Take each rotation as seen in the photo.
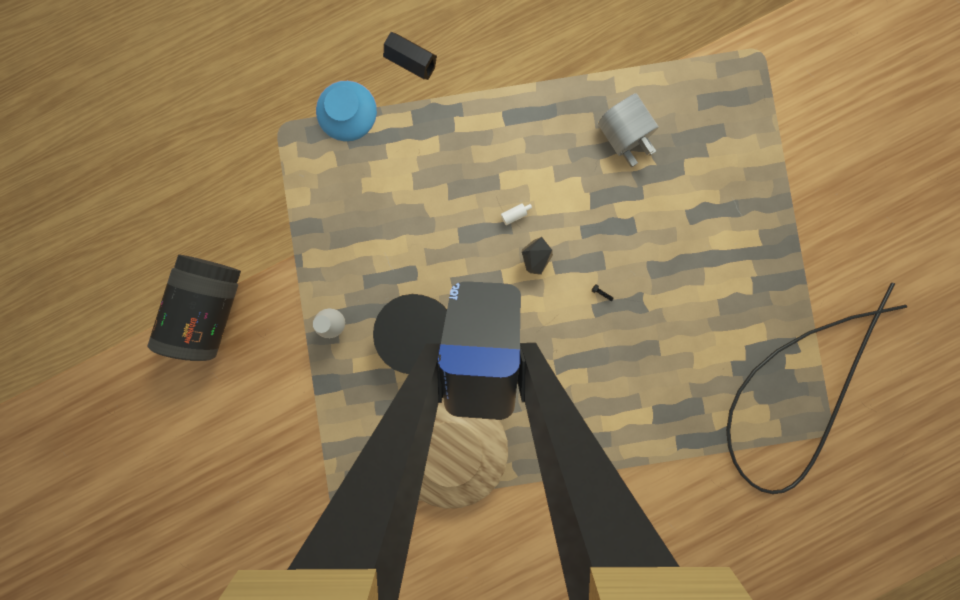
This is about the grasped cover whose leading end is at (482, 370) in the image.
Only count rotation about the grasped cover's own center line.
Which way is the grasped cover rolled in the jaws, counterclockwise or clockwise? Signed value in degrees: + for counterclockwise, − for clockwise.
-5
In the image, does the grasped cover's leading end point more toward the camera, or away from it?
Away
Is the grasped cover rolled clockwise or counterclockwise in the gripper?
Clockwise
